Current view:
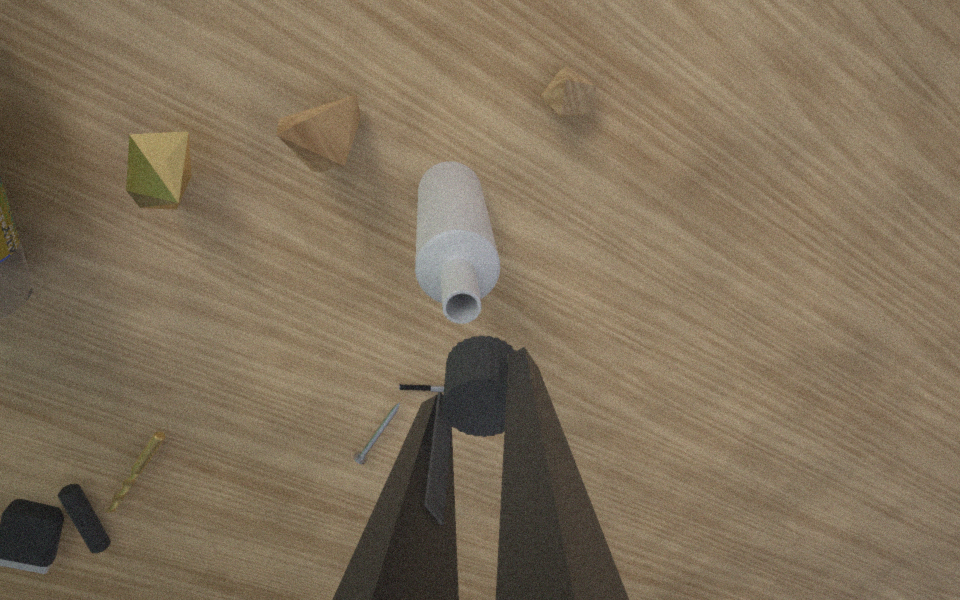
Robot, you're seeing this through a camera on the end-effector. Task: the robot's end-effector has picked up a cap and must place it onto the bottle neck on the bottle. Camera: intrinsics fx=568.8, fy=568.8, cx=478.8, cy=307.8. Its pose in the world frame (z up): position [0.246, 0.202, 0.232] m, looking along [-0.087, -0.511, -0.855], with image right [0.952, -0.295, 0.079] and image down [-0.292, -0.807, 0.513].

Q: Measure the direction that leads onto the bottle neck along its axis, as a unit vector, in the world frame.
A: [0.00, 0.00, -1.00]
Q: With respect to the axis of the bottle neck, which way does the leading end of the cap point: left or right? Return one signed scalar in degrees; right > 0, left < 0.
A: 5
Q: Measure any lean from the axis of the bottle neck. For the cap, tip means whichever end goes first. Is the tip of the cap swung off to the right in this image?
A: Yes.
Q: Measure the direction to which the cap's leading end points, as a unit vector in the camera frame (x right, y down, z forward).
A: [0.01, -0.57, 0.82]
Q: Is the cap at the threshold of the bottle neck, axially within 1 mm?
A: no
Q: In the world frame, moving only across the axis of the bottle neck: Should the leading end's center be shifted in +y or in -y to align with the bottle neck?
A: +y
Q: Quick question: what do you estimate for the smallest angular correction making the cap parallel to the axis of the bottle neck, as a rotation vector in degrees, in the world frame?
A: [-2, 6, 0]
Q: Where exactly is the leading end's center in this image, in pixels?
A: (483, 364)
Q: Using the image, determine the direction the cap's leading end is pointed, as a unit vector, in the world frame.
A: [0.10, 0.04, -0.99]
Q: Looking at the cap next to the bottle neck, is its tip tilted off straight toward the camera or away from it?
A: Its tip is tilted off toward the camera.
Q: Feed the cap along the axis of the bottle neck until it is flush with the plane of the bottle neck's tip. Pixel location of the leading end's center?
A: (476, 314)
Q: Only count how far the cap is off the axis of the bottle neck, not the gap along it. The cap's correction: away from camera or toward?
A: Toward the camera.
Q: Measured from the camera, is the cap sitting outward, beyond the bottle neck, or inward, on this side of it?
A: Outward
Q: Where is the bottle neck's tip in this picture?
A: (461, 307)
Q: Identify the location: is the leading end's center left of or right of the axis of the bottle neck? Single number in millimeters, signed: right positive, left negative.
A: 3.7
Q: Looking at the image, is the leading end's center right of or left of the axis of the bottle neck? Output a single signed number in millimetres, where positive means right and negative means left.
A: 3.7
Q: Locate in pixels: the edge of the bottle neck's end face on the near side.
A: (459, 290)
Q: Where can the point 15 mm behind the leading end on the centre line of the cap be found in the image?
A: (482, 407)
